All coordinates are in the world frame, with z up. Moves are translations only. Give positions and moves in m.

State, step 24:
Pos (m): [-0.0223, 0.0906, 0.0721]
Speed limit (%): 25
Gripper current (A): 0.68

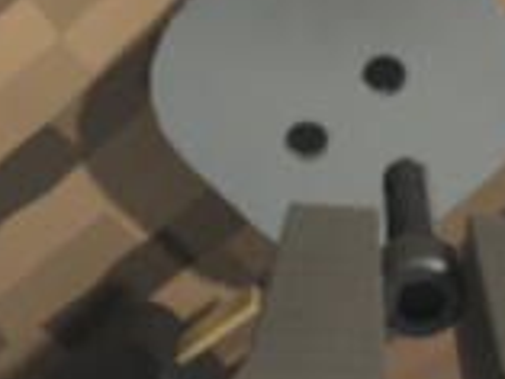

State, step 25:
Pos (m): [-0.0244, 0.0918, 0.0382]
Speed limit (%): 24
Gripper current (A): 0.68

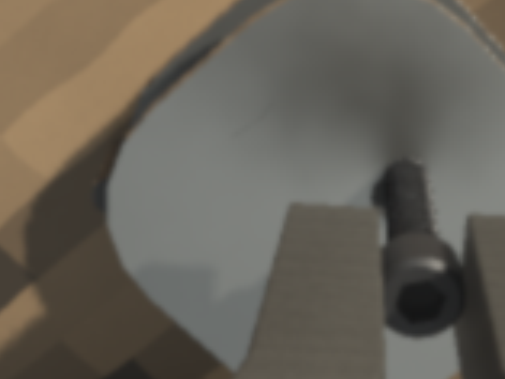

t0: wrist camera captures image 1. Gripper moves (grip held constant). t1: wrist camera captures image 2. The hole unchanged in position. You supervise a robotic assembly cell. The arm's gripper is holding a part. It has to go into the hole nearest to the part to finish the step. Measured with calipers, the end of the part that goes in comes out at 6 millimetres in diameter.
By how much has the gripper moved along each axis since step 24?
[-0.0021, 0.0012, -0.0339]

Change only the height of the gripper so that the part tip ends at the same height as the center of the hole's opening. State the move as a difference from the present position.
[0.0000, 0.0000, -0.0003]

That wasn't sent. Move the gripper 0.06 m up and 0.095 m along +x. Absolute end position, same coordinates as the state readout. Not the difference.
[0.0706, 0.0918, 0.0982]
